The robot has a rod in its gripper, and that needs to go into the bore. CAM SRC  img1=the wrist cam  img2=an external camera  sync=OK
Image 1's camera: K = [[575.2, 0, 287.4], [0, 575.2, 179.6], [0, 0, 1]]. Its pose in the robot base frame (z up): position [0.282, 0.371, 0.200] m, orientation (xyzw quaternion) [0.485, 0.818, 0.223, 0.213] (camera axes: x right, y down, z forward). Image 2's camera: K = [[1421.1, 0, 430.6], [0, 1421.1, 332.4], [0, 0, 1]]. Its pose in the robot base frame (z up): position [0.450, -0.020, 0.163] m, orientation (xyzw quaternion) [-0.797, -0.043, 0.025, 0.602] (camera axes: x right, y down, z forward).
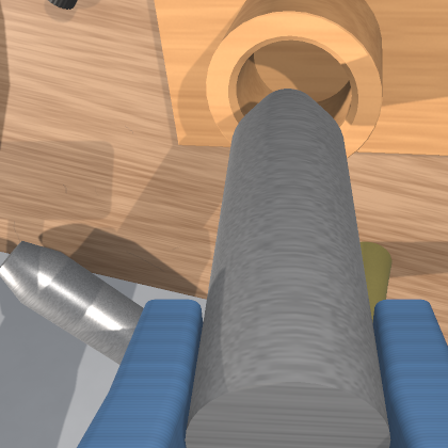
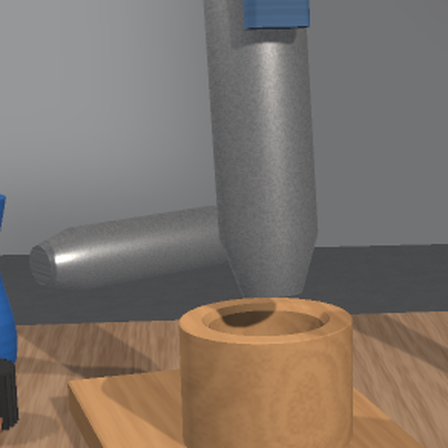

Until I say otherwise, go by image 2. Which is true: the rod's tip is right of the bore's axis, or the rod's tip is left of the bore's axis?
Right
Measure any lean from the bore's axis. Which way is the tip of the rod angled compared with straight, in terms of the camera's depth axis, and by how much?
Toward the camera, 7°
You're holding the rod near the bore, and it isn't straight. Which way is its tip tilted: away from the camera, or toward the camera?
toward
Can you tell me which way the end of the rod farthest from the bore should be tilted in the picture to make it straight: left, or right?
Right
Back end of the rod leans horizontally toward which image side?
Left
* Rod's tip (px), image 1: (287, 117)
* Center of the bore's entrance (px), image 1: (292, 98)
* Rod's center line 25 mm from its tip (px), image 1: (287, 165)
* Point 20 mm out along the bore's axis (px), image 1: (283, 133)
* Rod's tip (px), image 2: (272, 293)
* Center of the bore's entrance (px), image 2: (266, 318)
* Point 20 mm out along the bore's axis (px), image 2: (264, 254)
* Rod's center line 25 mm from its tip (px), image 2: (267, 211)
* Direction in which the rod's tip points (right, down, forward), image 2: [0.04, 0.99, 0.15]
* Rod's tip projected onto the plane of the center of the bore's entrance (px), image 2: (272, 318)
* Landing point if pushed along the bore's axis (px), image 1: (291, 104)
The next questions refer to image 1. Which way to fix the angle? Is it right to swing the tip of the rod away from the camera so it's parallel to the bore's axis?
No
